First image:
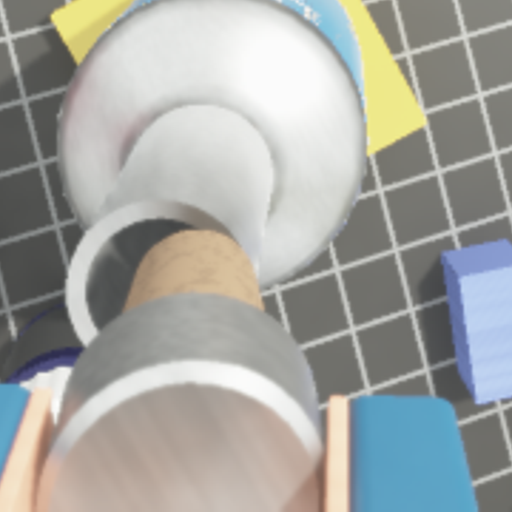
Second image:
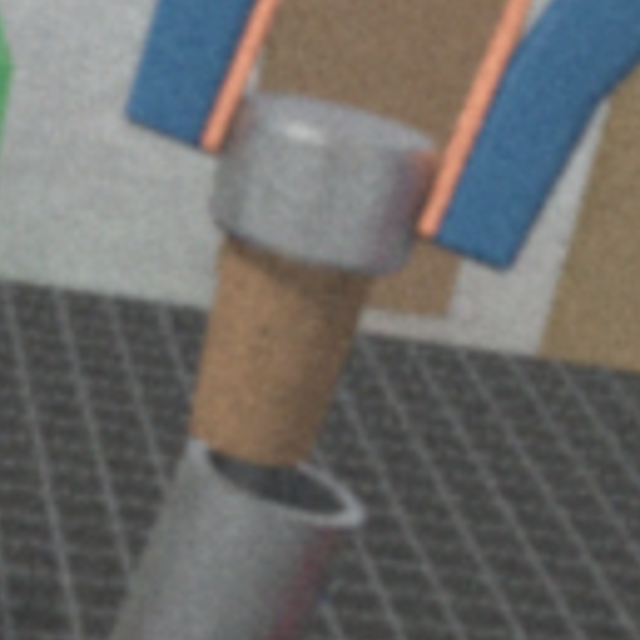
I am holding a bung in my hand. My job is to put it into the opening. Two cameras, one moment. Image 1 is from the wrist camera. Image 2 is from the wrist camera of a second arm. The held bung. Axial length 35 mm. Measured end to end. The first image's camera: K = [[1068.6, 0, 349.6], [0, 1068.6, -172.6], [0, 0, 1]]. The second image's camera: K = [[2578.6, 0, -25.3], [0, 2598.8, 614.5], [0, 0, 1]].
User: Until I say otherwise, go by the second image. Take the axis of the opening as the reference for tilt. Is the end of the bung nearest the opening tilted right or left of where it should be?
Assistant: right
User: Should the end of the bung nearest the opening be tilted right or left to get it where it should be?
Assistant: left
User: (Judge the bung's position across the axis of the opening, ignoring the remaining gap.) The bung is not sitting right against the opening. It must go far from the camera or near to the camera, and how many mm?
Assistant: Far from the camera, by 2.0 mm.
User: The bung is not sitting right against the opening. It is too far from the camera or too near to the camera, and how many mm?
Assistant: Too near to the camera, by 2.0 mm.
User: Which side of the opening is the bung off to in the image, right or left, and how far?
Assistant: Left, 4.3 mm
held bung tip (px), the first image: x=195, y=290
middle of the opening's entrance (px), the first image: x=159, y=291
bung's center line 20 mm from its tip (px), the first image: x=190, y=396
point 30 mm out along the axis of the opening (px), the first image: x=98, y=462
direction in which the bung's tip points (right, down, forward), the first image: [-0.12, -0.04, 0.99]
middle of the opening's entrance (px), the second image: x=275, y=480
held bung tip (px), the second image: x=249, y=441
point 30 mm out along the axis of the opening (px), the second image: x=383, y=224
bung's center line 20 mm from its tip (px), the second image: x=299, y=263
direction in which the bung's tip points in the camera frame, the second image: [-0.22, 0.90, 0.36]
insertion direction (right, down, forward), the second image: [-0.33, 0.87, 0.37]
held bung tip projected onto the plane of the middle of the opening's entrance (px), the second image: x=237, y=470
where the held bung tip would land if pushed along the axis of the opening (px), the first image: x=199, y=275
